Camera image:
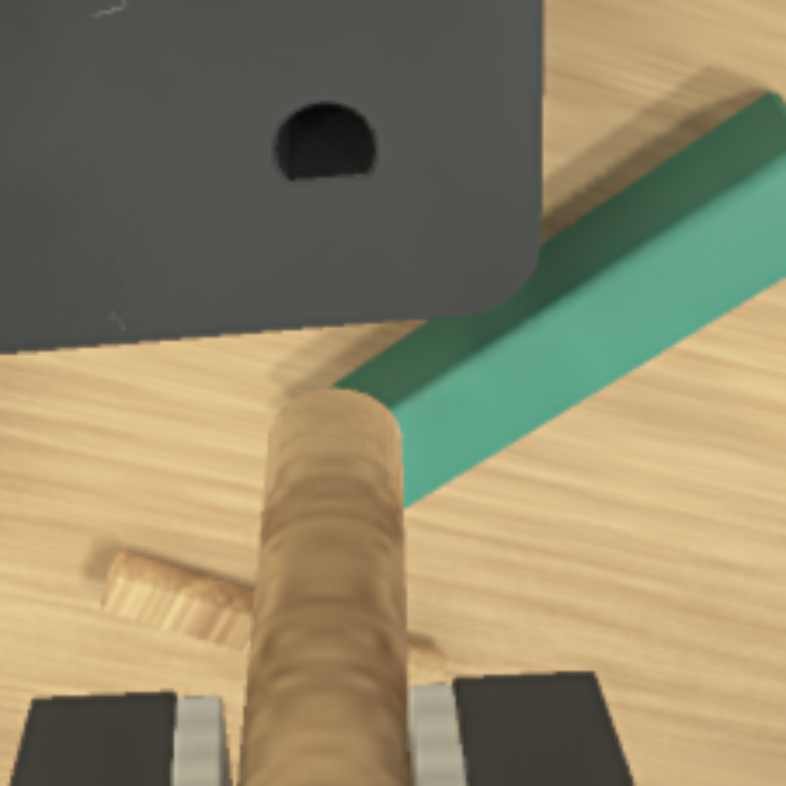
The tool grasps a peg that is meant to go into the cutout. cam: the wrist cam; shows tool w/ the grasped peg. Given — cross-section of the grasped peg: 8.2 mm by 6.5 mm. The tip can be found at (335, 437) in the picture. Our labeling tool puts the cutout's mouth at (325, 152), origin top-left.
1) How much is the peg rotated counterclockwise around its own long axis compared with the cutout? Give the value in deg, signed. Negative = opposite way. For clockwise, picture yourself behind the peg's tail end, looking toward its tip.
-4
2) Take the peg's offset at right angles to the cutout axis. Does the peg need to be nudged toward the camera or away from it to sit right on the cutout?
Away from it
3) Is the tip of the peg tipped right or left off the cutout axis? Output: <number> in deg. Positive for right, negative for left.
2
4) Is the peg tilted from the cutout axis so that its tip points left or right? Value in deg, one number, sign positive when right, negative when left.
2
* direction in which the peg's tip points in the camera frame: [0.01, -0.66, 0.75]
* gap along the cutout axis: 44 mm
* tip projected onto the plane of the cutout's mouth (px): (323, 119)
